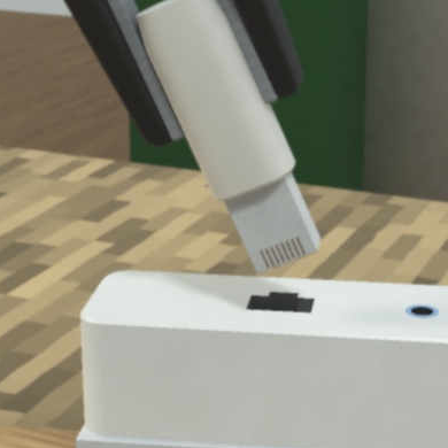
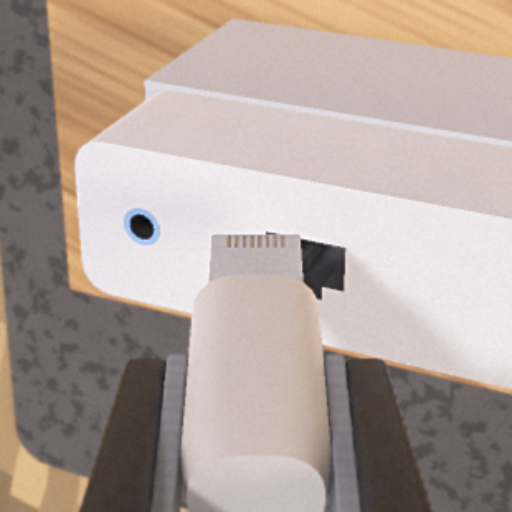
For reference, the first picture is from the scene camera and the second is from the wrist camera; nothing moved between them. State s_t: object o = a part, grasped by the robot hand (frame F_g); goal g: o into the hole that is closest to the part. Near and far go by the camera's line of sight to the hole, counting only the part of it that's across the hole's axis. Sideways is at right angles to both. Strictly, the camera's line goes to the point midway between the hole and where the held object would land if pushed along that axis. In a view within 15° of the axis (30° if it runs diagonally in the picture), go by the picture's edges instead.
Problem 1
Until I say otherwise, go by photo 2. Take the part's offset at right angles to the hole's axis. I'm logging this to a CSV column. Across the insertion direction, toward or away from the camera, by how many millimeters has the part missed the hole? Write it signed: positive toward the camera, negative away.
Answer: 4.0

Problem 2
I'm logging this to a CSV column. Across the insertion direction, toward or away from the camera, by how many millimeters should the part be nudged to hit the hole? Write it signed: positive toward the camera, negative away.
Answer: -4.0

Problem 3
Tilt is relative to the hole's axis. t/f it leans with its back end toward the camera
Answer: true

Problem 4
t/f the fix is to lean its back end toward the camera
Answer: false

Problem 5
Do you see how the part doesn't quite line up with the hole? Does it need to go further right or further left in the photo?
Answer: It needs to go further right.

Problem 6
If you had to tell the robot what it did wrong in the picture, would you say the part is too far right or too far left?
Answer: I'd say it's too far left.

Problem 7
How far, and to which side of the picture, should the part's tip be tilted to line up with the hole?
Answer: 19° to the right

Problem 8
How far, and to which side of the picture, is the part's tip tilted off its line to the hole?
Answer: 19° to the left

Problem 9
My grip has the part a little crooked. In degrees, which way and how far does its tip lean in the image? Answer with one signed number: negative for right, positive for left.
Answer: 19°
